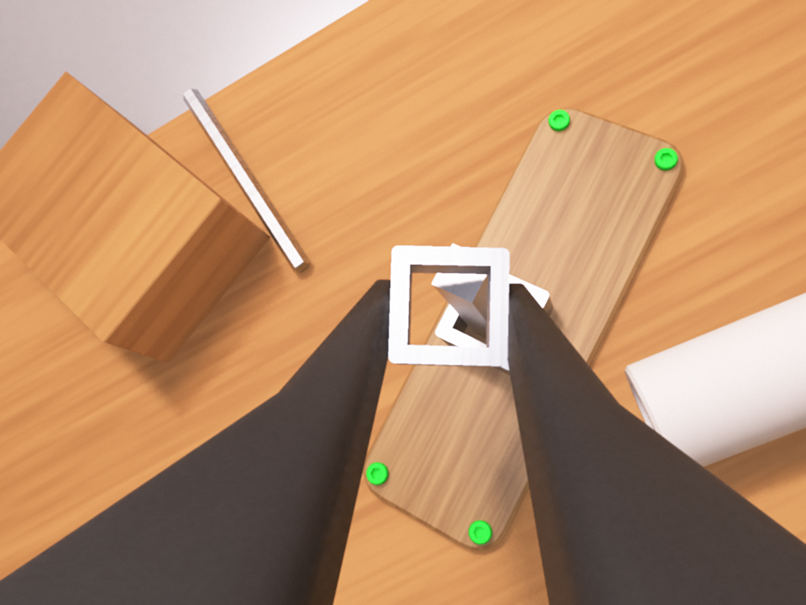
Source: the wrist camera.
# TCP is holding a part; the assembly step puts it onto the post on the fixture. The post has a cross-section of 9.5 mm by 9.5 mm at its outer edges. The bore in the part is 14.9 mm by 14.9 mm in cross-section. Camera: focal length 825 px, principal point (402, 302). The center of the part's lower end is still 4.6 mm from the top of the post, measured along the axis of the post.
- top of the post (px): (462, 272)
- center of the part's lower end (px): (449, 311)
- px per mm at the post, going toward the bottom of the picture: 4.7
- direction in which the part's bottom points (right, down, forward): [0.05, 0.10, 0.99]
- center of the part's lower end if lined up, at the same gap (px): (457, 266)
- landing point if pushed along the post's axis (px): (453, 316)
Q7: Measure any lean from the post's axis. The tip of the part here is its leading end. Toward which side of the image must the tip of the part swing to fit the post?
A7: Right
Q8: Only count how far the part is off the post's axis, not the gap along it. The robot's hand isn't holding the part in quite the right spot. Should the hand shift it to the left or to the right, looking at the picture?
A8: It should shift it to the right.
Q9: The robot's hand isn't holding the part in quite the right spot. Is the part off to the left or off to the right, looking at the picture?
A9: It's off to the left.
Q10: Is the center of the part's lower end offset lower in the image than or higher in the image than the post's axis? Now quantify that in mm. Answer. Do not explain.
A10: lower, 9.1 mm
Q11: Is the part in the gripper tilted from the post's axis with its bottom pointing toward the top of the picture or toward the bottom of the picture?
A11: up
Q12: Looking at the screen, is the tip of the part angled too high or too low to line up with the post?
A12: Too high
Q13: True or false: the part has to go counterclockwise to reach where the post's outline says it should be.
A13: False.
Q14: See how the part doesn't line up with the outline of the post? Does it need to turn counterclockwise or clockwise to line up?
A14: clockwise
